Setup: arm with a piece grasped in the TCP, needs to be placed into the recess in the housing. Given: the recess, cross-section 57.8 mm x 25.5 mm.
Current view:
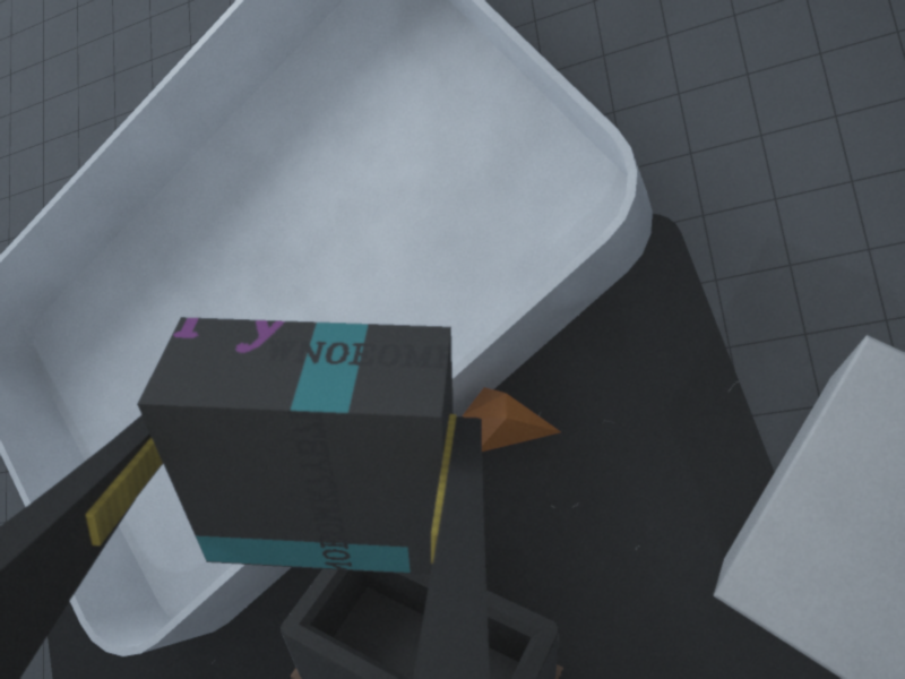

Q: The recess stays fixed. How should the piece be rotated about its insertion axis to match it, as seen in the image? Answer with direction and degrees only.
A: clockwise 25 degrees
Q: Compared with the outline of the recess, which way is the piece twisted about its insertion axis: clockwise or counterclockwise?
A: It's twisted counterclockwise.
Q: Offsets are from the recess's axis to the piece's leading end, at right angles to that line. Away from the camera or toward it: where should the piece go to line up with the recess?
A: Toward it
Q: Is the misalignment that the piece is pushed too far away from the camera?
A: Yes
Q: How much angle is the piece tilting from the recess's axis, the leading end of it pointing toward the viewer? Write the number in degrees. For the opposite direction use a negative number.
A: -1
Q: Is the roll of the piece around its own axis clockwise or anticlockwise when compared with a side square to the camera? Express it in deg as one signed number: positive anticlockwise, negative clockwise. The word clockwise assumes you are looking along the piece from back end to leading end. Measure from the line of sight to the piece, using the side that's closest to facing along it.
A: -20
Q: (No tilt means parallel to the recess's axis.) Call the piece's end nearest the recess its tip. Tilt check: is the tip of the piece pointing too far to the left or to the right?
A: left
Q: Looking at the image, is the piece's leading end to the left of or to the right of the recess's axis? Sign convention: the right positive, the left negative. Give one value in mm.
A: -15
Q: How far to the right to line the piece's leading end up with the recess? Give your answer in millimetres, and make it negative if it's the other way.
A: 15
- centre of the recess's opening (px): [418, 627]
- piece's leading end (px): [335, 523]
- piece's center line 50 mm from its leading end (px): [305, 382]
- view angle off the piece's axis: 35 degrees
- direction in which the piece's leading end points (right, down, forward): [0.02, 0.73, 0.68]
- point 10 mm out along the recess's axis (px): [415, 609]
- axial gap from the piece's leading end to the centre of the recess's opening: 46 mm
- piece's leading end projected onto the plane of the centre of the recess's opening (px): [360, 616]
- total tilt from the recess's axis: 2 degrees
